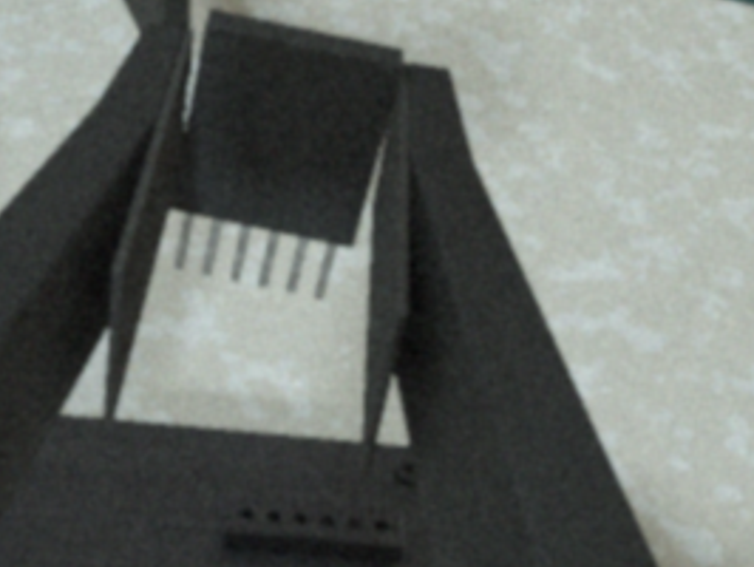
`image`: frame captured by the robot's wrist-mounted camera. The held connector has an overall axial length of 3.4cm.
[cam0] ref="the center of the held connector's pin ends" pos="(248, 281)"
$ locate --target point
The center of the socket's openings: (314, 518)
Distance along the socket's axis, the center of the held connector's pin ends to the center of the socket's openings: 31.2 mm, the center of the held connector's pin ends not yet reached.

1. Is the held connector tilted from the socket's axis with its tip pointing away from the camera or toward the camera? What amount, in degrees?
toward, 4 degrees
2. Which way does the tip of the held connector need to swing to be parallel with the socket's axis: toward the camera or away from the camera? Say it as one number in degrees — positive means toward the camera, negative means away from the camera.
-4
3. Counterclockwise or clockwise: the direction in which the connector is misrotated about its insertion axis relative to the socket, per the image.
clockwise
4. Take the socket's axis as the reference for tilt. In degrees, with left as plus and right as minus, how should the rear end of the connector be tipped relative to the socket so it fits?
+4°
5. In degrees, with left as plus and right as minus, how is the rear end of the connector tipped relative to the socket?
-4°
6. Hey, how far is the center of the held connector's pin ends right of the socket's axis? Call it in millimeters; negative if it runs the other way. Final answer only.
-13
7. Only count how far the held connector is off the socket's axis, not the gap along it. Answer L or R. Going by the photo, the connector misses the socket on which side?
L
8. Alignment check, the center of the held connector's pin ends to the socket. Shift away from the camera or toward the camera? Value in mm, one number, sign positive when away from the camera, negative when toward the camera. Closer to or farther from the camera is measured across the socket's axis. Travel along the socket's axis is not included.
-7
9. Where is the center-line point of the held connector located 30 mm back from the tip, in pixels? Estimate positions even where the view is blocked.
(298, 68)
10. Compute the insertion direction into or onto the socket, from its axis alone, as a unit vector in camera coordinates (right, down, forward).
[-0.11, 0.83, 0.55]
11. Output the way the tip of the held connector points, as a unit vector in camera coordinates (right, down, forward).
[-0.18, 0.85, 0.50]
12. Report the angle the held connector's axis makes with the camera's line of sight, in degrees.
53 degrees
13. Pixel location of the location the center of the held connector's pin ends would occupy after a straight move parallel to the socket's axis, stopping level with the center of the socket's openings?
(223, 456)
